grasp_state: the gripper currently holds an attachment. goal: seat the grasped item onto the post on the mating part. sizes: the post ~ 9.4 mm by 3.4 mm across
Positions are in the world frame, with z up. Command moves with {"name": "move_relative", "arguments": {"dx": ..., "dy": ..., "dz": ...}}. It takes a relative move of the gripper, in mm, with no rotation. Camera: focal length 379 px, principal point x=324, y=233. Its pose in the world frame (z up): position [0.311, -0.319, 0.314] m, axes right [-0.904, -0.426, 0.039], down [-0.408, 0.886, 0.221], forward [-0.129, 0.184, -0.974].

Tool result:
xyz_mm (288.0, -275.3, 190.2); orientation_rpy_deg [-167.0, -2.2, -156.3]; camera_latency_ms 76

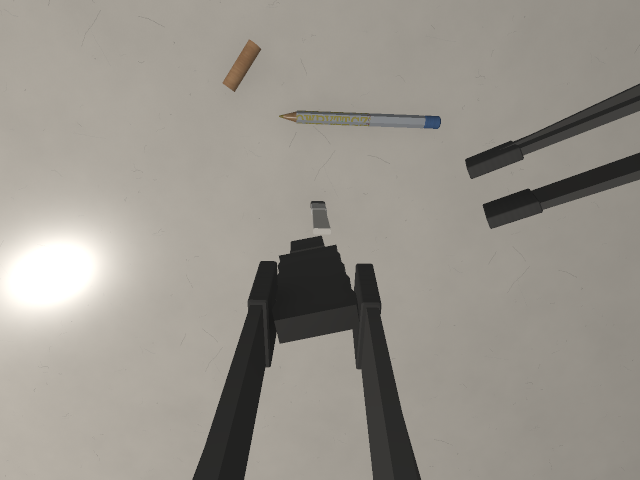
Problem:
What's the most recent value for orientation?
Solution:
[-167.0, -2.2, -156.3]
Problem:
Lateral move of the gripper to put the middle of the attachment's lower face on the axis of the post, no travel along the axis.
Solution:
{"name": "move_relative", "arguments": {"dx": -5.1, "dy": -6.7, "dz": 0.0}}
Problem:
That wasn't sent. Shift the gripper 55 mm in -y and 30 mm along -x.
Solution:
{"name": "move_relative", "arguments": {"dx": -30.0, "dy": -55.0, "dz": 0.0}}
